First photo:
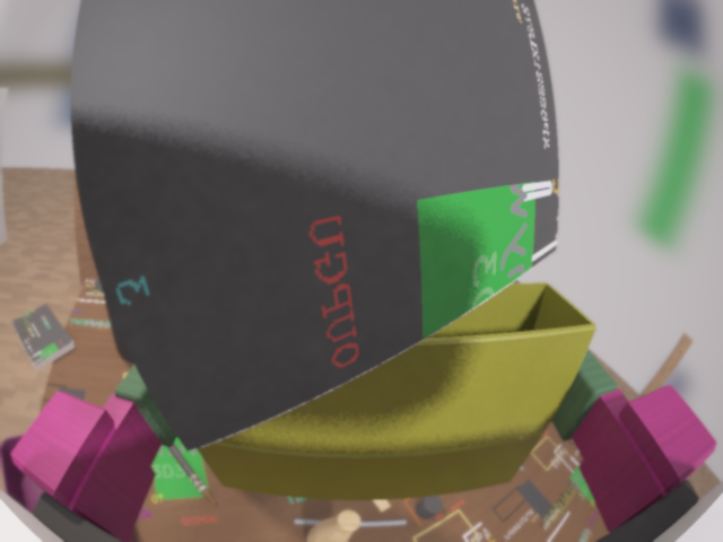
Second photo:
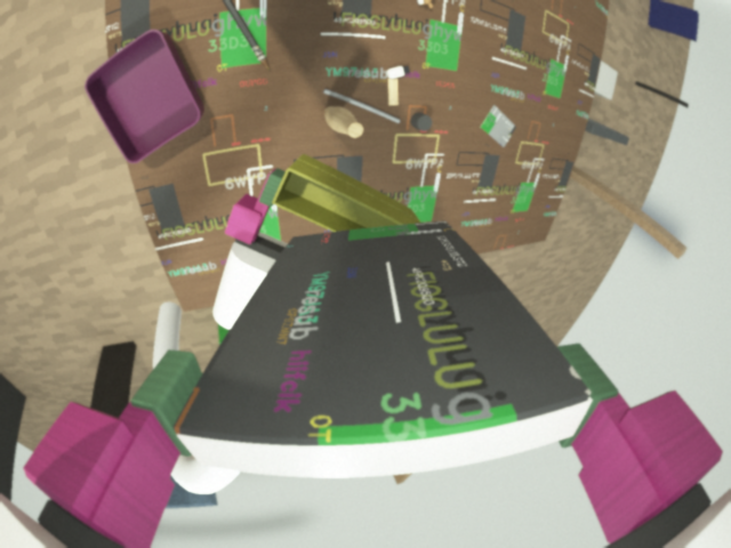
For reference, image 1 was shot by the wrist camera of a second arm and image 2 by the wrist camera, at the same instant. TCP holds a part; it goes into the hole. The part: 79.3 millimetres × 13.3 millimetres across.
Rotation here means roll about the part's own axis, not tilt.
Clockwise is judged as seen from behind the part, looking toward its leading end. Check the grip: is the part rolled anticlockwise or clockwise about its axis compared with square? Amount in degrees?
Anticlockwise, 6°

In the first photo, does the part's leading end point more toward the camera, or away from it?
Away
